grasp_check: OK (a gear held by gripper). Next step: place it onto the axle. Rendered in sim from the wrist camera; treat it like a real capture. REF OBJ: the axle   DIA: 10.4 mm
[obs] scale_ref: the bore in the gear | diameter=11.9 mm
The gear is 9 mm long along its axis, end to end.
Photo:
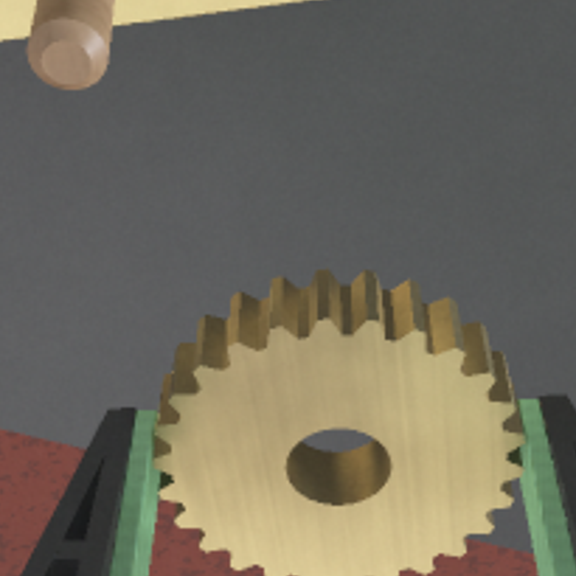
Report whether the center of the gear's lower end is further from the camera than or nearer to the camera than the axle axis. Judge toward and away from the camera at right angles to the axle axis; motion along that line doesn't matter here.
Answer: Further

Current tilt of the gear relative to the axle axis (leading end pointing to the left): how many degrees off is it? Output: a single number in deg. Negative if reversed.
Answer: -4

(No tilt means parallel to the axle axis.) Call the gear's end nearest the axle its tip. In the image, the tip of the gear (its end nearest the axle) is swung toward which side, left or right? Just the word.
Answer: right

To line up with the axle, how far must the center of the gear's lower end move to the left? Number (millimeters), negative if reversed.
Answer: 33.6

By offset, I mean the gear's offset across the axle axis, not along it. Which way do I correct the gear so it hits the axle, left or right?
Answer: left

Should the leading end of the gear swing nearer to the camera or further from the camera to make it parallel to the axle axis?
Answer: Nearer

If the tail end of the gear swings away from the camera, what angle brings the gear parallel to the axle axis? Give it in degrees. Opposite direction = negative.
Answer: 5
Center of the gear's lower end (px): (336, 414)
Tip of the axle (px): (66, 63)
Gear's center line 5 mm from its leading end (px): (337, 443)
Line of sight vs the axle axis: 31°
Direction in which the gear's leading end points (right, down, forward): [0.00, -0.63, 0.78]
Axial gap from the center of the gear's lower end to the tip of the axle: 41.8 mm
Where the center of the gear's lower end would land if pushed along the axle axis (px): (314, 201)
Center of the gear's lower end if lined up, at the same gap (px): (33, 273)
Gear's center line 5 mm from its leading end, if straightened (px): (340, 446)
